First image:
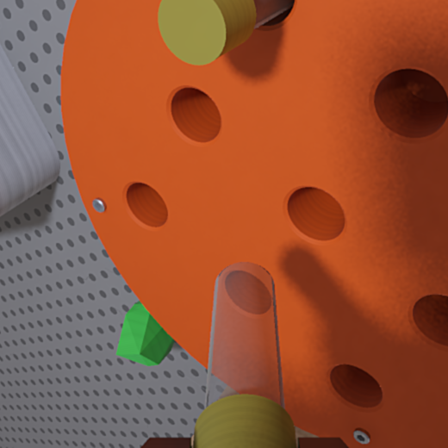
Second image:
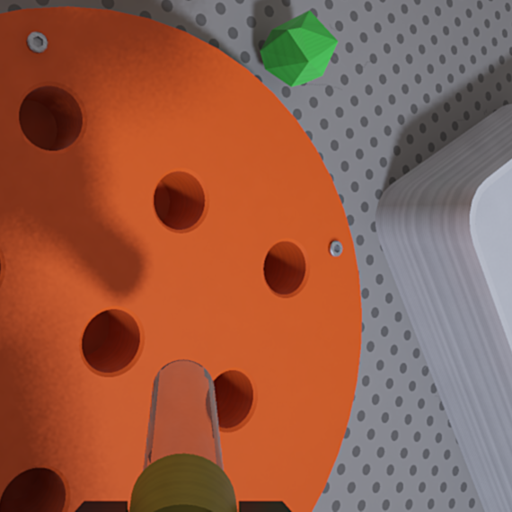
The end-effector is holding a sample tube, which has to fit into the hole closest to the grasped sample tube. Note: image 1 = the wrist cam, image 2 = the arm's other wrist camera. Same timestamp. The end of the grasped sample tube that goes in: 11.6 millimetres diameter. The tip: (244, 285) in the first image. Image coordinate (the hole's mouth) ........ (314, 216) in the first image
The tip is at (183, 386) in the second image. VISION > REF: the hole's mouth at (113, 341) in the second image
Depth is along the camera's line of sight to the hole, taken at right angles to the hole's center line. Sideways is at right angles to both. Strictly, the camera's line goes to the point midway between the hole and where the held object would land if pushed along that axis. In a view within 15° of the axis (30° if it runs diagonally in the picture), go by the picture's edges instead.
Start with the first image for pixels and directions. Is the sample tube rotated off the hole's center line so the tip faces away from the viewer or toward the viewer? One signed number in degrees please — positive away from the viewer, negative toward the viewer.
22
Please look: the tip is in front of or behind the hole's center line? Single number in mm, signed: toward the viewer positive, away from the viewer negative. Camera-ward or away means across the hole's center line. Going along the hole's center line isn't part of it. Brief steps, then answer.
The first image: tip at (244, 285), hole at (314, 216)
The second image: tip at (183, 386), hole at (113, 341)
Let g be the gap along the axis, d the offset away from the first image's camera, and s the offset to the right in the first image
s ≈ -2.6 mm
In the first image it looks 18.8 mm out along the axis: 0.65 g + 0.76 d + 0.01 s = 18.8
In the second image it looks 2.1 mm across the axis (down is positive): -1.0 d + 0.02 s = 2.1
Solving: g = 31.5 mm, d = -2.2 mm
Final answer: 2.2
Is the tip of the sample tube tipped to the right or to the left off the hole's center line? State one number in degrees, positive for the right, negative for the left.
-21
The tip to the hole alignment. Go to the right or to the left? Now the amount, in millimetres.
2.6 mm right
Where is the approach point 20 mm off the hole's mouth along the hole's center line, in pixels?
(276, 265)
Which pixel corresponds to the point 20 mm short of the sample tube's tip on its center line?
(244, 356)
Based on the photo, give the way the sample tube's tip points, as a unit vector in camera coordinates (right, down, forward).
[0.00, -0.34, 0.94]
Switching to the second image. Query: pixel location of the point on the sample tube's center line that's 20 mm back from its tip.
(183, 441)
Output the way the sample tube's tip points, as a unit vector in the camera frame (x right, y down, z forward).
[0.00, -0.11, 0.99]
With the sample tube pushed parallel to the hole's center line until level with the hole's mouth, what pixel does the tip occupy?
(118, 354)
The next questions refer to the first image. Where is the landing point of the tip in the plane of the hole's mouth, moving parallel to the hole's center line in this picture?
(309, 203)
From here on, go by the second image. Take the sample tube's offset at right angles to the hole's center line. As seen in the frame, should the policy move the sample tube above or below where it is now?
Above
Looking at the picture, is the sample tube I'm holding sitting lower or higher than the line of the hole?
lower
